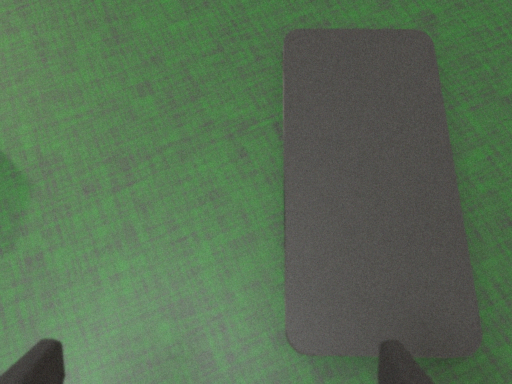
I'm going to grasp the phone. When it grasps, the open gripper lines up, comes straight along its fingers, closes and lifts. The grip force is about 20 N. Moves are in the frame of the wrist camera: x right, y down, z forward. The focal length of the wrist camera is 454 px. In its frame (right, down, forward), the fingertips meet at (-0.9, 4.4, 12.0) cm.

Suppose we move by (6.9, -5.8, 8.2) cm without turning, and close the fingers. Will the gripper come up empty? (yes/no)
yes

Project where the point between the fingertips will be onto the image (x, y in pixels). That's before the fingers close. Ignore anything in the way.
(390, 162)
